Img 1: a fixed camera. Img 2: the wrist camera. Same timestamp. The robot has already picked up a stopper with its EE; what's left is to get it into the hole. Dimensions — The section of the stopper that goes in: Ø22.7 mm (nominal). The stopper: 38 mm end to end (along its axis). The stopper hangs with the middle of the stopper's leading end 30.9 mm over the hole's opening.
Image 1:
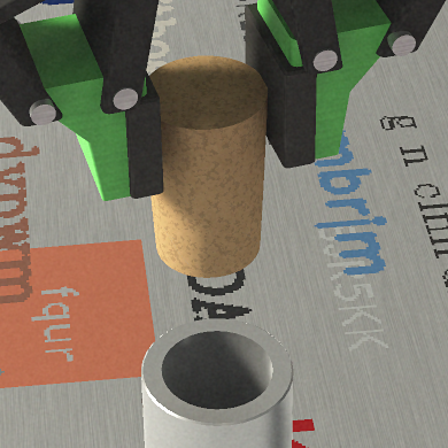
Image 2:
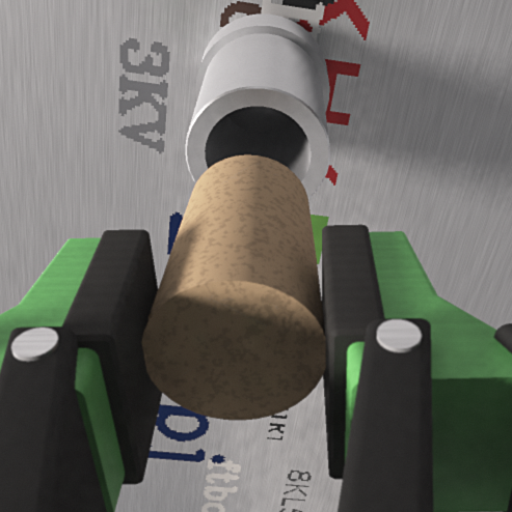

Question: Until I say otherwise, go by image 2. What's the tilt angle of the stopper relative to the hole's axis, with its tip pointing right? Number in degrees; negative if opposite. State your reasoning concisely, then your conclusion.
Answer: Tip at [250, 208]
30 mm back along its center line: [239, 316]
If it were straight, that would be at [240, 317]
The difference has a component of 1.5 px left
At about 7.2 px/mm, that's 1.5 / 7.2 = 0.2 mm
Its rear end leans asin(0.2 / 30) = 0° that way
Answer: 0
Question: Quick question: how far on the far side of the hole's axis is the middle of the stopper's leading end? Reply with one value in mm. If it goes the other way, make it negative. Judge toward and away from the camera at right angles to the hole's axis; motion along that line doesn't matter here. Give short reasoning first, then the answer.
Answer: Image 2: tip at [250, 208], hole at [258, 155]
Image 1: tip at [208, 243], hole at [217, 369]
Let g be the gap along the axis, d the offset away from image 2's camera, and s the offset to the right in image 2
s ≈ -0.7 mm
In image 2 it looks 9.4 mm out along the axis: 0.44 g + 0.9 d = 9.4
In image 1 it looks 25.2 mm out along the axis: 0.71 g - 0.69 d + 0.11 s = 25.2
Solving: g = 31.0 mm, d = -4.7 mm
Answer: -4.7
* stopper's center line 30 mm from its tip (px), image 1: [205, 124]
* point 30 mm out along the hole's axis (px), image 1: [215, 261]
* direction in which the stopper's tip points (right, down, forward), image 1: [0.07, 0.80, 0.60]
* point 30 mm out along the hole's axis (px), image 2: [252, 228]
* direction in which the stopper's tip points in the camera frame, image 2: [-0.02, -0.51, 0.86]
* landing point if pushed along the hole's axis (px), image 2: [256, 135]
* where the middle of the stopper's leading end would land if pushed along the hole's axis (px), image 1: [209, 354]
